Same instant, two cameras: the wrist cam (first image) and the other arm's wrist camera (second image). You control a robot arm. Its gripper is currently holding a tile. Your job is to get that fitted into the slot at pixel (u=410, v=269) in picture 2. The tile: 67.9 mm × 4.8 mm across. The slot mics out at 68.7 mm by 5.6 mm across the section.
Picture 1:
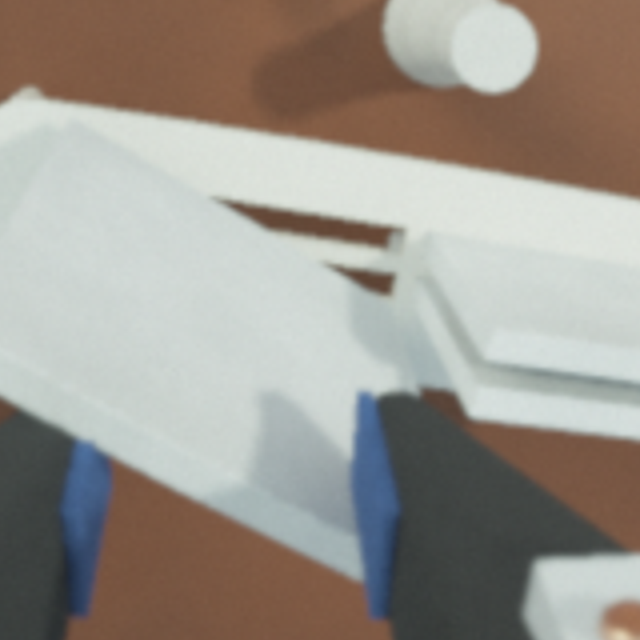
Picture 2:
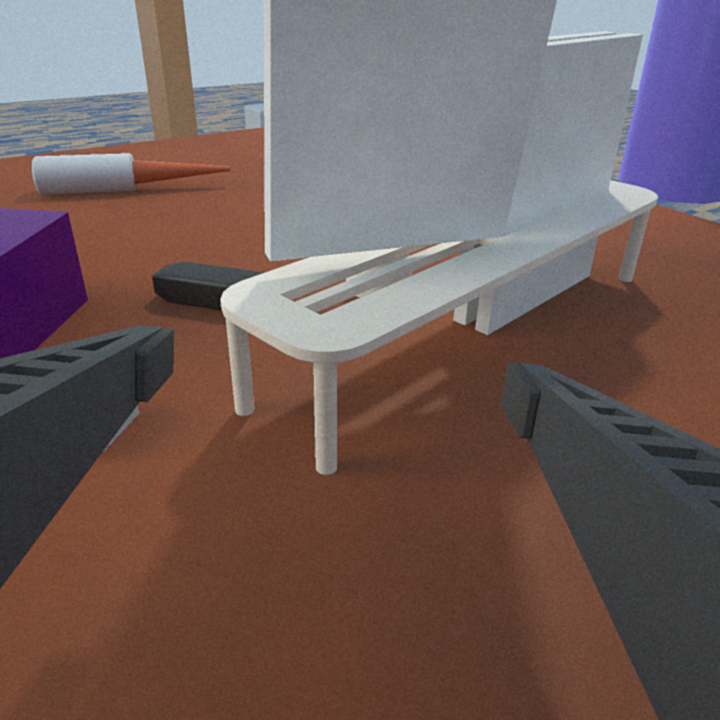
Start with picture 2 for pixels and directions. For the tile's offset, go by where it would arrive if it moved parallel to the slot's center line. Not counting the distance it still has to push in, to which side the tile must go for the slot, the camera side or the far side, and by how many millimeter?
To the camera side, 6.3 mm.
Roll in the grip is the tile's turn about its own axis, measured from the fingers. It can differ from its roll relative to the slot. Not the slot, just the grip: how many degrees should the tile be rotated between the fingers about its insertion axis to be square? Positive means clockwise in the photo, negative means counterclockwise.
-32°
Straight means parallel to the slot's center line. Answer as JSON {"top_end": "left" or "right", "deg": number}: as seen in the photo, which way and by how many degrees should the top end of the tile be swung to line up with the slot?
{"top_end": "left", "deg": 4}
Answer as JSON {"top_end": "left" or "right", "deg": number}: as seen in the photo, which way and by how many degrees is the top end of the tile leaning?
{"top_end": "right", "deg": 4}
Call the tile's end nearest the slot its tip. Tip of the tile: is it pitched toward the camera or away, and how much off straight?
Away, 3°
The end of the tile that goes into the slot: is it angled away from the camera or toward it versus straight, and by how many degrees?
Away from the camera, 3°
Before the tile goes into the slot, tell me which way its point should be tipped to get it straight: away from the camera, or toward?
Toward
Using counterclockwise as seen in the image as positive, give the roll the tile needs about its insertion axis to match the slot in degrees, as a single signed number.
23
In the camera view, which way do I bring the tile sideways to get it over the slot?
To the right
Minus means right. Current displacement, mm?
5.4 mm
